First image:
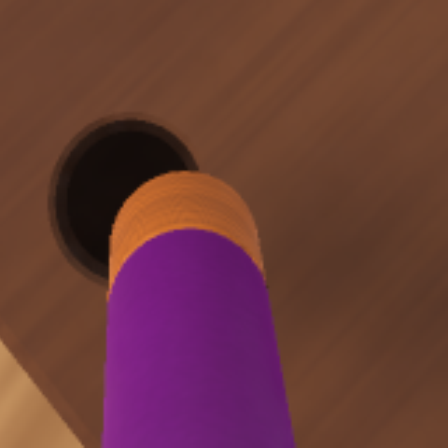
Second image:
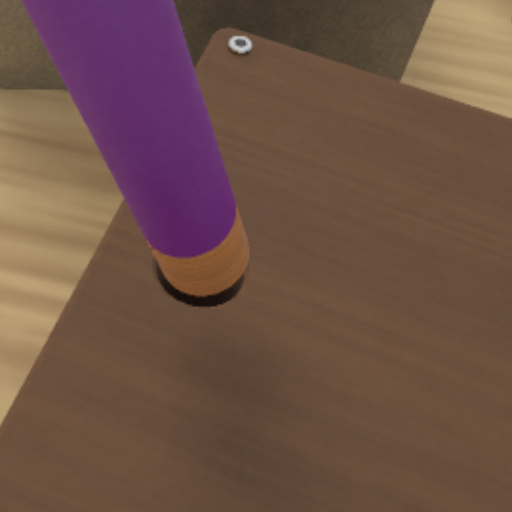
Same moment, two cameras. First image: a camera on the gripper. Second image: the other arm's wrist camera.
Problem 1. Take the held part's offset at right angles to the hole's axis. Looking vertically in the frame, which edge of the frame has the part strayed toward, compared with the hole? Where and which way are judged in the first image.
The bottom edge

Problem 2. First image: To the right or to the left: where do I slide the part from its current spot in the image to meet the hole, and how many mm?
To the left, 4.4 mm

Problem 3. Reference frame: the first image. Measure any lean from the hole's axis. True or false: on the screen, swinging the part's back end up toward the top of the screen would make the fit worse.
False

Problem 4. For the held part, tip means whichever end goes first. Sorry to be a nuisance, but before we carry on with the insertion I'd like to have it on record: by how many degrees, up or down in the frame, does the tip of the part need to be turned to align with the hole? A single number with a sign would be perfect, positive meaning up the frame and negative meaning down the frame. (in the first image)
-20°

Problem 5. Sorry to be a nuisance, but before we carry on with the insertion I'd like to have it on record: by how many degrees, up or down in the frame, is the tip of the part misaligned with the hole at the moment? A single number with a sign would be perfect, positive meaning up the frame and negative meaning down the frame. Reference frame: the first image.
+20°
